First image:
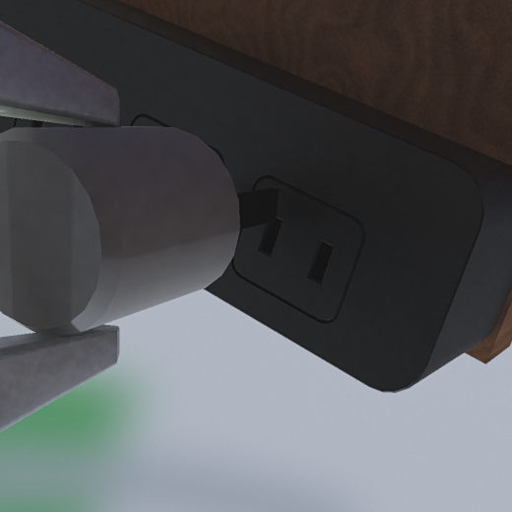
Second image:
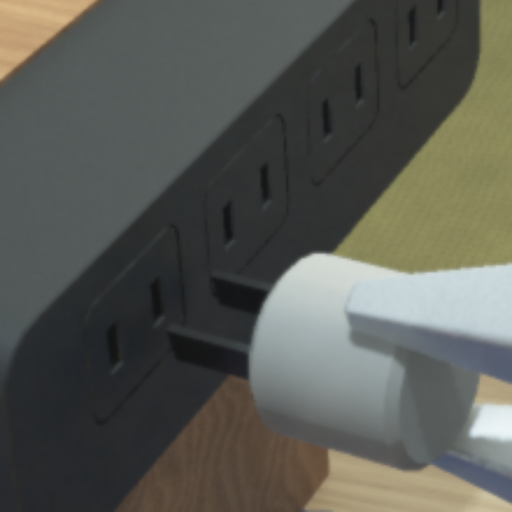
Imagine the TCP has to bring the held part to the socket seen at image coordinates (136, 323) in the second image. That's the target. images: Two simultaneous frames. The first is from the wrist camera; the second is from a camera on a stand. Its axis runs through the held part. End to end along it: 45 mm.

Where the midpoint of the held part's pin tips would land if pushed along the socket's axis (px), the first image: (256, 197)
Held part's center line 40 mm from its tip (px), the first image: (62, 230)
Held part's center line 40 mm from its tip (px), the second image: (412, 372)
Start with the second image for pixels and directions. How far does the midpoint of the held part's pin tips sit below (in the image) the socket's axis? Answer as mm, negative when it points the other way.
-4
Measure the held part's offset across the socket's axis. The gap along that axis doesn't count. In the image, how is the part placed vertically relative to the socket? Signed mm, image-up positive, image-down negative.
+4 mm
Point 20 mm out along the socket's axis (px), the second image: (253, 354)
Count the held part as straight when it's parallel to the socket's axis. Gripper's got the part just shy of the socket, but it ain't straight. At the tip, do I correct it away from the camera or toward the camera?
Toward
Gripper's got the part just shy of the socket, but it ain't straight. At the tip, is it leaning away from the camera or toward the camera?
Away
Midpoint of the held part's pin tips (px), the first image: (247, 197)
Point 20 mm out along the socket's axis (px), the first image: (220, 258)
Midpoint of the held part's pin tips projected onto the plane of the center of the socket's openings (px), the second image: (180, 310)
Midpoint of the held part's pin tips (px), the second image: (194, 313)
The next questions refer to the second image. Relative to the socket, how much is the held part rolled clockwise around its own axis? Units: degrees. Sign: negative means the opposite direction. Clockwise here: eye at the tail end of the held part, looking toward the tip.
-10.5
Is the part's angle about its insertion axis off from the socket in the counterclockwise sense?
Yes.
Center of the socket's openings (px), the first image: (294, 248)
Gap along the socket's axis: 2 mm
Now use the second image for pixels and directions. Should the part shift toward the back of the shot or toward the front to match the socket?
Toward the front
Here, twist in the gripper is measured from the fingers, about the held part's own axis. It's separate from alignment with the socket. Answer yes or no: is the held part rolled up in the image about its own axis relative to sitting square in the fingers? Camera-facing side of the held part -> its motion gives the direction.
Yes
